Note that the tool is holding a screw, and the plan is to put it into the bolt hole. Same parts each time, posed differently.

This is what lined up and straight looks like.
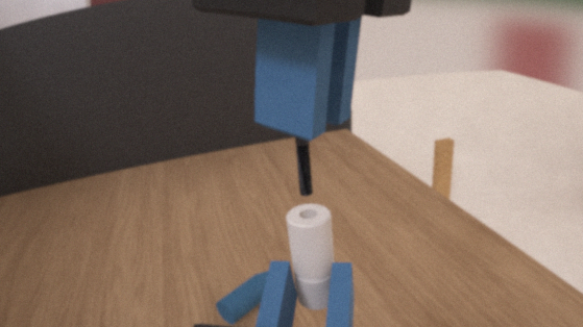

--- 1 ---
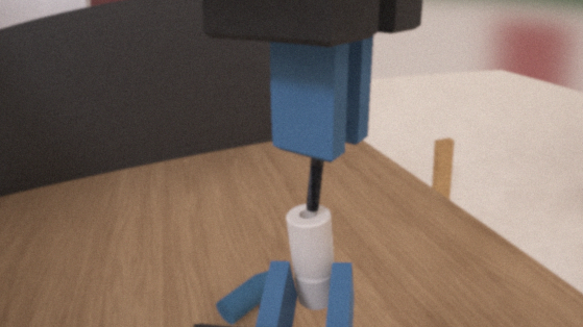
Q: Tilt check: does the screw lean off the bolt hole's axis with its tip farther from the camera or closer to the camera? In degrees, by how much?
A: 6 degrees farther
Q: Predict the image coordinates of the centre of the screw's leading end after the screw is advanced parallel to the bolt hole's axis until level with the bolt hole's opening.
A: [312, 215]

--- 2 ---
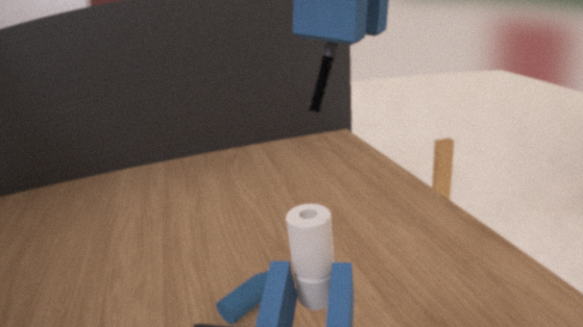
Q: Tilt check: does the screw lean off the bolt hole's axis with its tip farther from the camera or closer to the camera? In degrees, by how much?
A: 12 degrees closer
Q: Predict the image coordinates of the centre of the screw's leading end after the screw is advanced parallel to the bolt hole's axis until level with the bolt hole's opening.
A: [320, 212]

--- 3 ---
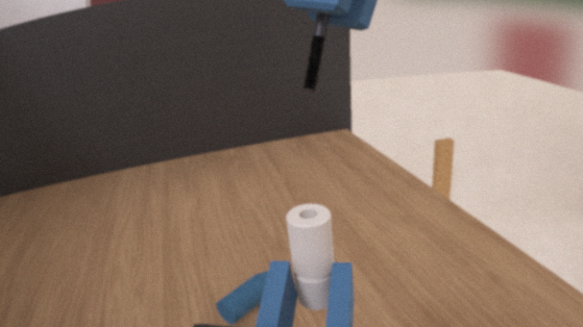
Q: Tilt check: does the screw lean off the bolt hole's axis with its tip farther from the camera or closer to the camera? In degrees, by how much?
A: 20 degrees closer
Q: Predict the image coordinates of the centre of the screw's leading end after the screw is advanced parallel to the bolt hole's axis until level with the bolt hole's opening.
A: [316, 205]

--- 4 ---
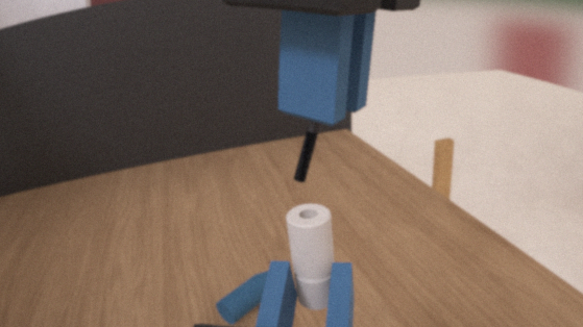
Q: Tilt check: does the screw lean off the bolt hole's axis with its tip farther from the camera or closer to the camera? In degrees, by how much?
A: 5 degrees closer
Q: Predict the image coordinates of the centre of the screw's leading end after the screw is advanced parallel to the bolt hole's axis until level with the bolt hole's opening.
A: [301, 206]

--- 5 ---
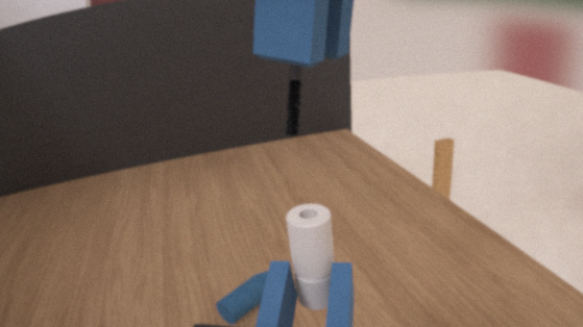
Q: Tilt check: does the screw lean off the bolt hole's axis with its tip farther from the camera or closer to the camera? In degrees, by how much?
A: 5 degrees closer
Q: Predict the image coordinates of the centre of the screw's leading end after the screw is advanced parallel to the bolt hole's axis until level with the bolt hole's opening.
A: [299, 211]

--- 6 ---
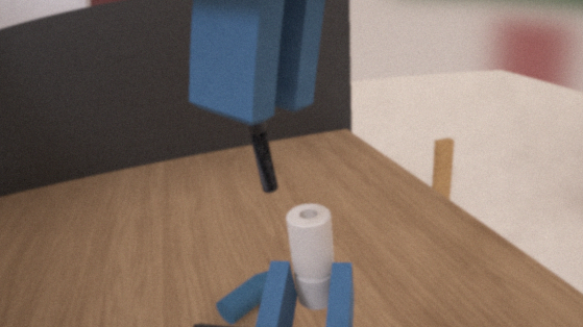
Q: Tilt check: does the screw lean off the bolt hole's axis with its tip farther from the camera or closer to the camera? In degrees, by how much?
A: 7 degrees farther
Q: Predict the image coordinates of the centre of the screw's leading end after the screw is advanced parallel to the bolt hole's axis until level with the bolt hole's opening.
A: [279, 252]

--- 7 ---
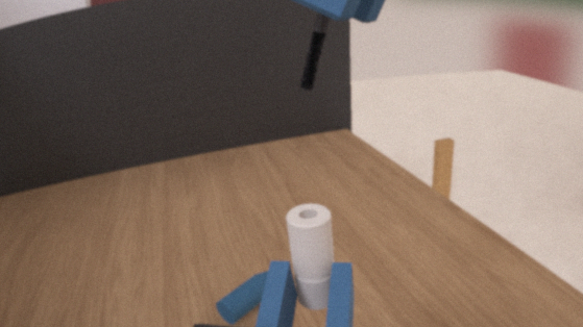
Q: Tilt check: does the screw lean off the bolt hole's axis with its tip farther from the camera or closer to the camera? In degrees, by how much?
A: 4 degrees farther
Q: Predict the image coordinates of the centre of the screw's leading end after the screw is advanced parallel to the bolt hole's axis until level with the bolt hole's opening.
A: [314, 214]
